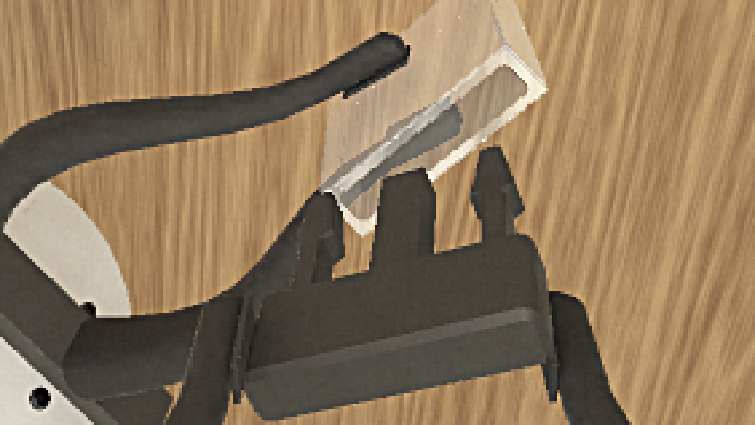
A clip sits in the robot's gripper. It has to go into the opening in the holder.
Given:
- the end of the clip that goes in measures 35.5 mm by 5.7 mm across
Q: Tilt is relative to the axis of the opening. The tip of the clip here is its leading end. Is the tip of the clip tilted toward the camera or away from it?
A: toward
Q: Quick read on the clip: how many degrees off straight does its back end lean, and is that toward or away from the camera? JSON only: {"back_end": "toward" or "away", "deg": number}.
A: {"back_end": "away", "deg": 3.2}
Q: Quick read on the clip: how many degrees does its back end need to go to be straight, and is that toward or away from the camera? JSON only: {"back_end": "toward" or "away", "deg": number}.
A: {"back_end": "toward", "deg": 3.2}
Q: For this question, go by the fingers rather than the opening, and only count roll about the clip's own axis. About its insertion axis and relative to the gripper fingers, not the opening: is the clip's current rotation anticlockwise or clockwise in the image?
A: anticlockwise
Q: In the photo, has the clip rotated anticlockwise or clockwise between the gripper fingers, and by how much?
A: It has rotated 20.1° anticlockwise between the fingers.
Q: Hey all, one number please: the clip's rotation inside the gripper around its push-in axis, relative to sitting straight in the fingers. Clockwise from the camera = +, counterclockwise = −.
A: -20.1°
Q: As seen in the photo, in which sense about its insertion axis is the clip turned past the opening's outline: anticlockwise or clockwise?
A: clockwise
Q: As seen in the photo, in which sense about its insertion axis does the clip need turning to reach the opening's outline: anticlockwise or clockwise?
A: anticlockwise
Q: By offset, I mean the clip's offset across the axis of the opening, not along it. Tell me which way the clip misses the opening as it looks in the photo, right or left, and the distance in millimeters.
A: Left, 4.0 millimeters
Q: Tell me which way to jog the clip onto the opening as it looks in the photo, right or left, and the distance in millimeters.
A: Right, 4.0 millimeters
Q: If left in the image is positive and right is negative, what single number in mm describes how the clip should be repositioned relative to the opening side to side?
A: -4.0 mm
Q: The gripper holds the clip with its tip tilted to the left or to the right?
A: The tip is tilted to the right.
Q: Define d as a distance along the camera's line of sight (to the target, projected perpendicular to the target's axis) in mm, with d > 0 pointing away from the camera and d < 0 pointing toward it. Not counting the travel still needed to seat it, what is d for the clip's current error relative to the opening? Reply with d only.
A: 4.8
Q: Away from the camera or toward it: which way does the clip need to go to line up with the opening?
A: toward
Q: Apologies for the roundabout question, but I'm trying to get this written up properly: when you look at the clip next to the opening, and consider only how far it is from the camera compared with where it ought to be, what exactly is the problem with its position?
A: It's too far from the camera
